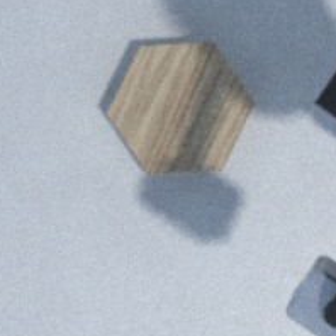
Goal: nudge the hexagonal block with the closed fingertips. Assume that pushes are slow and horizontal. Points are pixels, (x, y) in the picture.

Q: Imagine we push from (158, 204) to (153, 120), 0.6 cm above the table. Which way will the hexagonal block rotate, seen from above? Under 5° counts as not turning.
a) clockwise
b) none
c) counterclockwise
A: a
